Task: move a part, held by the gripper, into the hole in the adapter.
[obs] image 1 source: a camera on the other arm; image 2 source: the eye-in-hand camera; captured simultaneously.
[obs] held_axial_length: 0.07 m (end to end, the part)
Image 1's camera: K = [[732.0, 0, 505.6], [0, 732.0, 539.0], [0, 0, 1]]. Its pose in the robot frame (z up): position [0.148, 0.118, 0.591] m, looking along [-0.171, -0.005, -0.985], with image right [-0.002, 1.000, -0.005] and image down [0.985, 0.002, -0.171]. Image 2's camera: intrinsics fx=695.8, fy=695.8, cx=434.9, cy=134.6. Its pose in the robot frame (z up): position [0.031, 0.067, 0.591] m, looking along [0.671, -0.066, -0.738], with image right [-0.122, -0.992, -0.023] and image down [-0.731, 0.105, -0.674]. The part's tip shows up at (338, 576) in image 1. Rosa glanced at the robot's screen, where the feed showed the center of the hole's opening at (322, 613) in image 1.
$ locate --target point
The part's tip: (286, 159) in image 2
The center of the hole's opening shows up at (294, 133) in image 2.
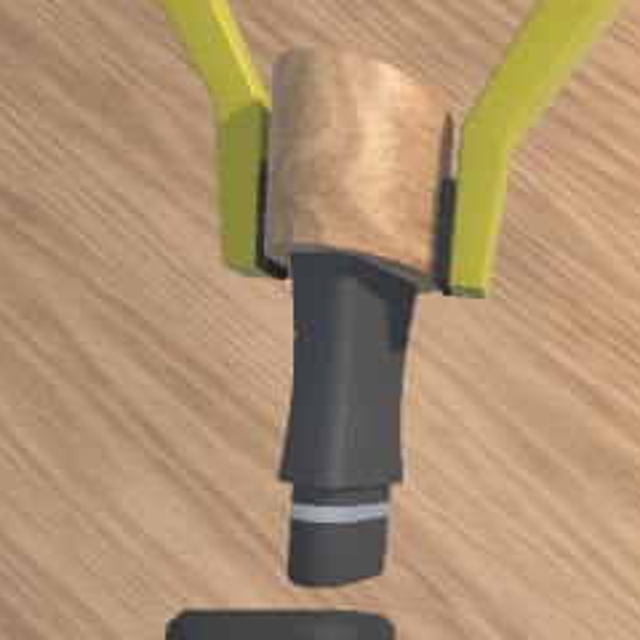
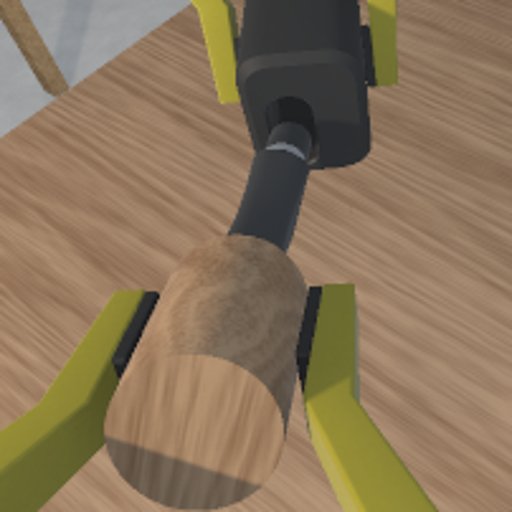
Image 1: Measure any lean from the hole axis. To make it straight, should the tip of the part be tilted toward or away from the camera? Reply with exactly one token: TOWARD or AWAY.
TOWARD

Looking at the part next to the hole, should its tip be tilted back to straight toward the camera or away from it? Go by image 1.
Its tip should be tilted back toward the camera.

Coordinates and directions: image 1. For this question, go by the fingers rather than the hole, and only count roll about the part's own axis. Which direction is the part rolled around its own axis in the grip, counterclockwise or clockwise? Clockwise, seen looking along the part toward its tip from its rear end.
clockwise

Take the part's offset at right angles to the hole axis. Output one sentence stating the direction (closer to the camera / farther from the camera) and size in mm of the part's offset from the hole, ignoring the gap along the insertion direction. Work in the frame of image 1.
The part is 2 mm farther from the camera.

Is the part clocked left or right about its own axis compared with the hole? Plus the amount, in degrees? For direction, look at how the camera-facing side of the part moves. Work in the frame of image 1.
left, 18 deg

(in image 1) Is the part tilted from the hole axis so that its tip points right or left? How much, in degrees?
left, 2 deg

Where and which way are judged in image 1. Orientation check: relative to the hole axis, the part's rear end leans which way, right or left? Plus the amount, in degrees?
right, 2 deg

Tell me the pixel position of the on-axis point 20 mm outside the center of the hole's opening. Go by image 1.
(326, 487)

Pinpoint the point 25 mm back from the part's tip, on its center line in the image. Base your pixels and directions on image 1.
(348, 418)

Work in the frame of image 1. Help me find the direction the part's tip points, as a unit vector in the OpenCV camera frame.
[-0.10, 0.98, 0.14]

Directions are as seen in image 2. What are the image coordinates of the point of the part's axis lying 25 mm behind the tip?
(263, 229)

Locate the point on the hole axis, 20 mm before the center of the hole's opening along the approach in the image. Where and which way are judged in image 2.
(292, 201)

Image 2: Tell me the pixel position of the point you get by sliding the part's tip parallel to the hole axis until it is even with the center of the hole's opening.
(287, 140)

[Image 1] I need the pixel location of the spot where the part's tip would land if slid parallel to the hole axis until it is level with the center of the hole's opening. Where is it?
(337, 613)
